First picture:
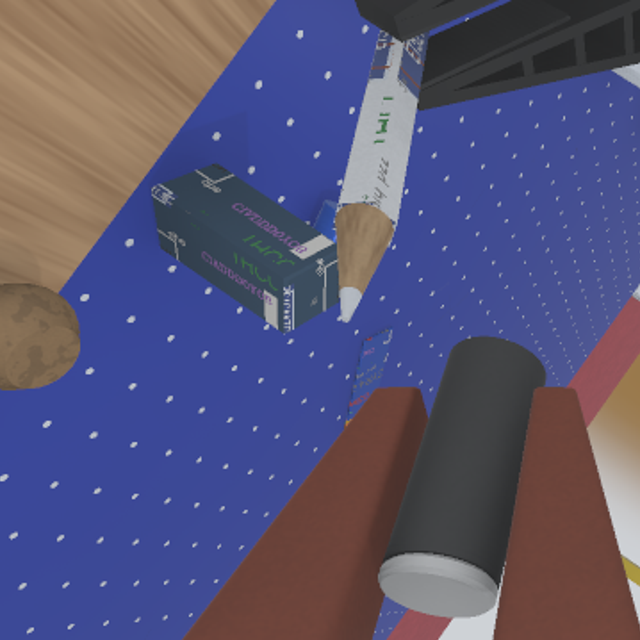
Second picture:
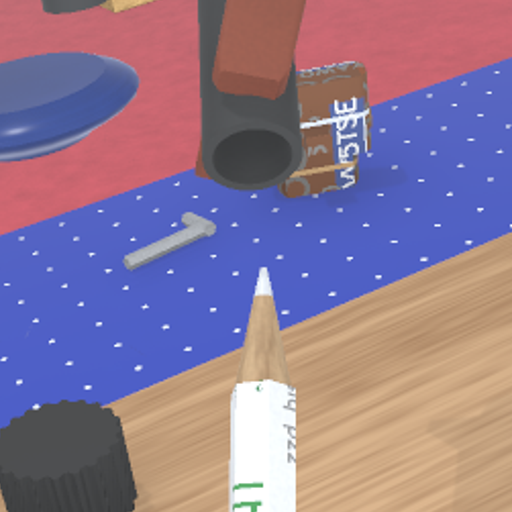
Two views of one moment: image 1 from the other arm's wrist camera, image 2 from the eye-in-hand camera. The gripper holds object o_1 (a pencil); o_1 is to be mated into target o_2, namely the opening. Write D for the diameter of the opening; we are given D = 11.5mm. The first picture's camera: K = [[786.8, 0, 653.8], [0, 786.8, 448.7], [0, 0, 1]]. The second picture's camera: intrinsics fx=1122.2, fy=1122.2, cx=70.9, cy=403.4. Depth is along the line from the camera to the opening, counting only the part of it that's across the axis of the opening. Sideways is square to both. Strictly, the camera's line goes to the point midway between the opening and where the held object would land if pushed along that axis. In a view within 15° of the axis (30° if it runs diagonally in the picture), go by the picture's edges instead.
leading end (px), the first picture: [345, 319]
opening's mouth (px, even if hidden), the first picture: [497, 369]
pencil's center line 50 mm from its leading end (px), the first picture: [385, 123]
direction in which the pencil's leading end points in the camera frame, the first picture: [0.08, 0.81, -0.58]
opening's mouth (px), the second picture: [252, 157]
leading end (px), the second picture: [263, 268]
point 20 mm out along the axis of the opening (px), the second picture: [258, 268]
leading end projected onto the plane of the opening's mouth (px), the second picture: [262, 254]
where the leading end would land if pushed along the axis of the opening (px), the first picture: [338, 335]

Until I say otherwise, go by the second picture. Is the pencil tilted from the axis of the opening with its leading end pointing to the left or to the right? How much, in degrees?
right, 3°

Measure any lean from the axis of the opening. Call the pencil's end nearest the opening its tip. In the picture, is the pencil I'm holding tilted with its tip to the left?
No

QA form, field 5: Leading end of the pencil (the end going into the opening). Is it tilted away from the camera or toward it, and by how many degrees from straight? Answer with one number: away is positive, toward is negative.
-10°

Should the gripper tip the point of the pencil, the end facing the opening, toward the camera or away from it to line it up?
Away from it

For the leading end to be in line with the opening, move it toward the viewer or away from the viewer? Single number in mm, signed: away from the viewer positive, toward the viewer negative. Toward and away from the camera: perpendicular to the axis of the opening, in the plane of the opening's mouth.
-22.8

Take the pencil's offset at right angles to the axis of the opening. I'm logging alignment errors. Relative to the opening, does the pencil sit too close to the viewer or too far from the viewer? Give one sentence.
It sits too far from the viewer.

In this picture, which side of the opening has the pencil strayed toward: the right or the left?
It has strayed toward the right.

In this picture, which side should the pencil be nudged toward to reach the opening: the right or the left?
It should be nudged toward the left.

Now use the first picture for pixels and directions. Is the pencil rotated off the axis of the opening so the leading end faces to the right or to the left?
right
